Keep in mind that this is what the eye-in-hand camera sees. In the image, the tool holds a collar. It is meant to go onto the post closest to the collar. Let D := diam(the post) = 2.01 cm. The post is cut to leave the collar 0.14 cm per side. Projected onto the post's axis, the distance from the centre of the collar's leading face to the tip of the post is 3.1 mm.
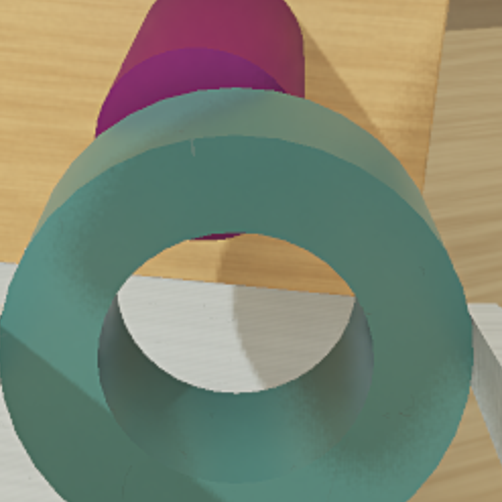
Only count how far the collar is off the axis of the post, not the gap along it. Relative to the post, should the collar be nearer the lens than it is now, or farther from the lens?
Nearer

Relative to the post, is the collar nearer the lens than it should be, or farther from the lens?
Farther

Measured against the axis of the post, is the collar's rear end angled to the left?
no

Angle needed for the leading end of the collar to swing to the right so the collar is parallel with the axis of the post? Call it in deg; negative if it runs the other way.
3

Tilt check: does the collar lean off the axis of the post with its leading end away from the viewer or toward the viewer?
away

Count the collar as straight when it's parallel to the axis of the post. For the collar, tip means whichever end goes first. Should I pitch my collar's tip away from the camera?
No.

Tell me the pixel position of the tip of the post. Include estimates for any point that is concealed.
[199, 147]

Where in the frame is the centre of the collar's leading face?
[236, 284]

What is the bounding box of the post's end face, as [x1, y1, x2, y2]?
[95, 47, 304, 241]

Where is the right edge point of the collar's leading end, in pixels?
[438, 314]

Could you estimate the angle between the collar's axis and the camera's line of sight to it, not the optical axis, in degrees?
28 degrees

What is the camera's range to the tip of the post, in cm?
9.8 cm
